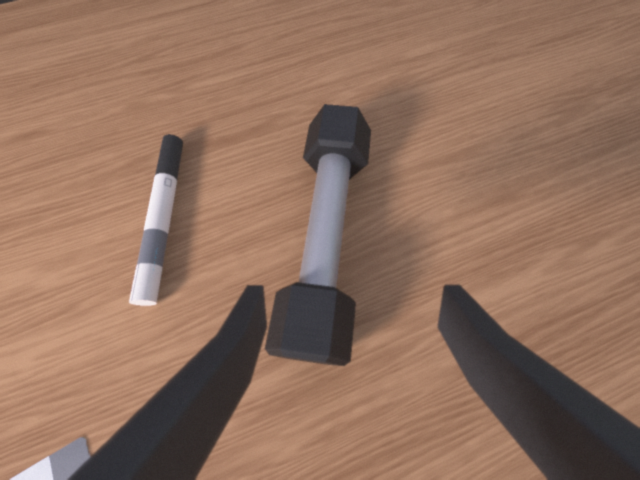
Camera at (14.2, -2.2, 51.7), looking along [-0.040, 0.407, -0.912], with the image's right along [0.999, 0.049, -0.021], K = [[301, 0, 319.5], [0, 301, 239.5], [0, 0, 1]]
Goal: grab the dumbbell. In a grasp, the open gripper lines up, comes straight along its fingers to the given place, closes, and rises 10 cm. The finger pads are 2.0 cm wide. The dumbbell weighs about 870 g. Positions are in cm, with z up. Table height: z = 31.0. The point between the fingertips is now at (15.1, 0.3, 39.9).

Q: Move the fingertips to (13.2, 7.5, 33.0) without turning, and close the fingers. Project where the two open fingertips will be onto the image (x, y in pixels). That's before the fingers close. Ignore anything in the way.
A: (269, 222) and (366, 222)

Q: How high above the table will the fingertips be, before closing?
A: 2.0 cm

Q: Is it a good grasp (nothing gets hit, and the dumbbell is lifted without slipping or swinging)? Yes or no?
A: Yes
